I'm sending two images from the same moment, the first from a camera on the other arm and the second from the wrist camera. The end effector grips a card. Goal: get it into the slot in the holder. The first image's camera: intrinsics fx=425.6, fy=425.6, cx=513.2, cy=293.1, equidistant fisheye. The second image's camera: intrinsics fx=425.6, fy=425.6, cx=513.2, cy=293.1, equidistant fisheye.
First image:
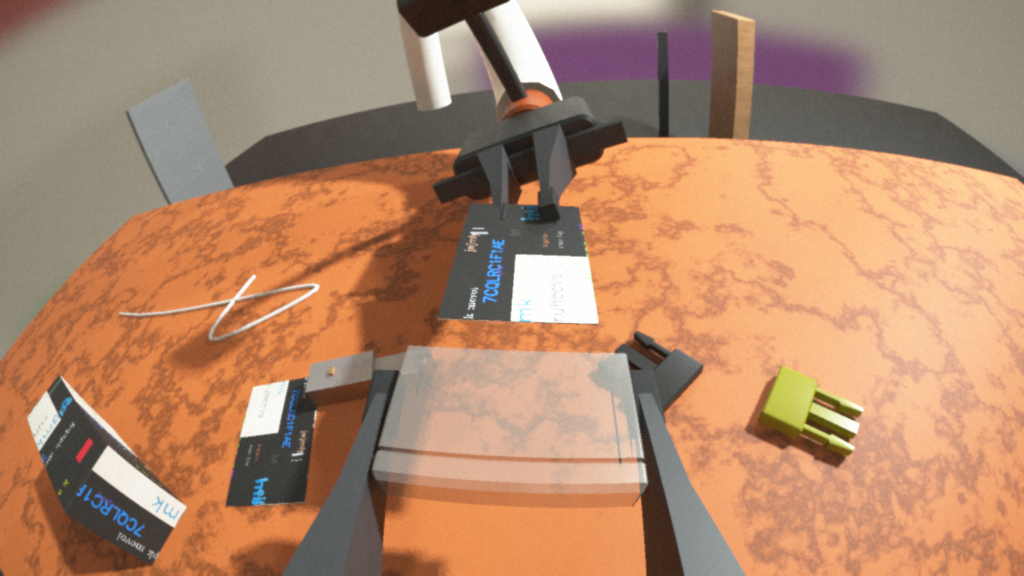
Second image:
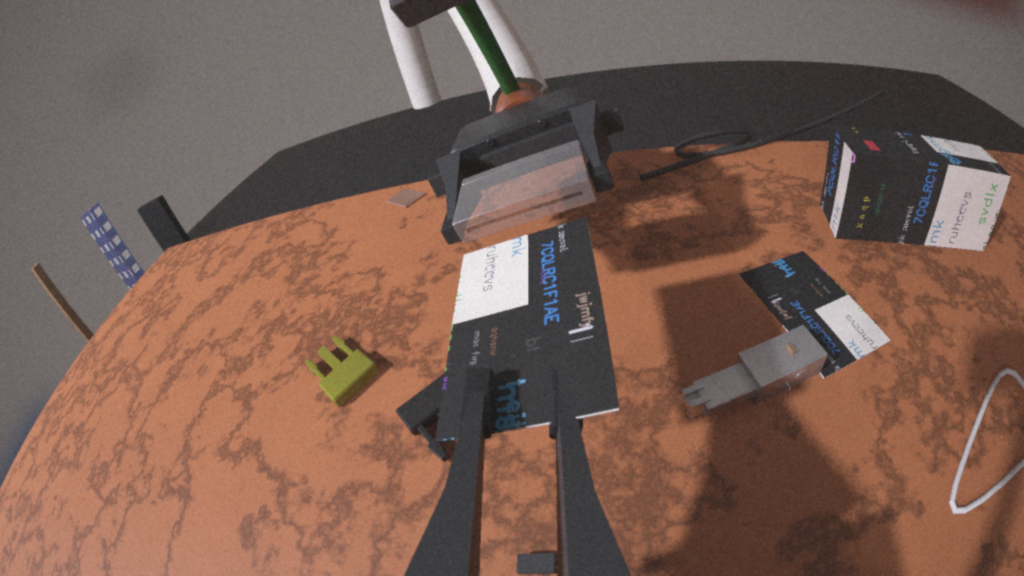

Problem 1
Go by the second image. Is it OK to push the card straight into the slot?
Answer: Yes. It's lined up and straight, so guide it straight in.
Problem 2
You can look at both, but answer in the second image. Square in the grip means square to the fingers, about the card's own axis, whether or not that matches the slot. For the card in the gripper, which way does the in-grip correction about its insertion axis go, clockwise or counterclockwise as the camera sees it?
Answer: clockwise
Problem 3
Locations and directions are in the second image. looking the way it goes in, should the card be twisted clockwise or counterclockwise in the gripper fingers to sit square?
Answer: clockwise
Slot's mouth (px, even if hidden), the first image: [516, 363]
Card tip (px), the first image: [517, 321]
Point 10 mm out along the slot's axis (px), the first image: [517, 340]
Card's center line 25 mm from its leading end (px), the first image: [520, 277]
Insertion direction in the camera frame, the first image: [-0.05, 0.62, -0.78]
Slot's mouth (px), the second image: [522, 212]
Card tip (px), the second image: [523, 236]
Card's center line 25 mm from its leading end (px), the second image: [522, 277]
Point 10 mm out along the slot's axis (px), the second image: [522, 225]
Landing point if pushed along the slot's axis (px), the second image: [523, 212]
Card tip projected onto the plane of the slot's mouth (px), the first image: [515, 363]
